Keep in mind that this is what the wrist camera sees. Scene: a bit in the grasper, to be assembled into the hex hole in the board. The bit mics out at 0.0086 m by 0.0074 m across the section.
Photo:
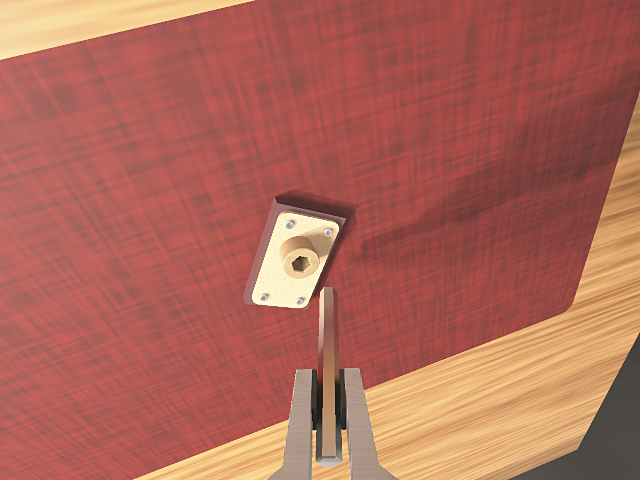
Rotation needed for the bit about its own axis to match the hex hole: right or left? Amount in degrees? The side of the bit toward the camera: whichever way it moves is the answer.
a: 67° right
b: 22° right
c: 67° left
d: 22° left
b
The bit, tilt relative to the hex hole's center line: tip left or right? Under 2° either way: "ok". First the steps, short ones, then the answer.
Tip at (328, 291)
50 mm back along its center line: (328, 386)
If it were straight, that would be at (367, 376)
The difference has a component of 39.7 px left
At about 2.67 px/mm, that's 39.7 / 2.67 = 14.9 mm
Its tail end leans asin(14.9 / 50) = 17° that way, so its tip points right
So: right
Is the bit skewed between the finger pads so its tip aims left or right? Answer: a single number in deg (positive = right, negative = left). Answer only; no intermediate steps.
1
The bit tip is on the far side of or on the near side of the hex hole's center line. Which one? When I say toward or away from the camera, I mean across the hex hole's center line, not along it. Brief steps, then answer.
Tip at (328, 291), hex hole at (301, 264)
Gap along the axis ≈ 2.7 mm
Pushed straight in, it lands at (327, 288)
Its miss has a component of 31.9 px to the far side
Scale that way ≈ 1.59 px/mm
Offset = 31.9 / 1.59 = 20.1 mm
So: far side
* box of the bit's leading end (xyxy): [321, 286, 335, 296]
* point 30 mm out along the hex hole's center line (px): (318, 307)
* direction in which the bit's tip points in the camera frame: [0.02, -0.60, 0.80]
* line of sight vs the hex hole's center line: 38°
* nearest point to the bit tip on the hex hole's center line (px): (303, 267)
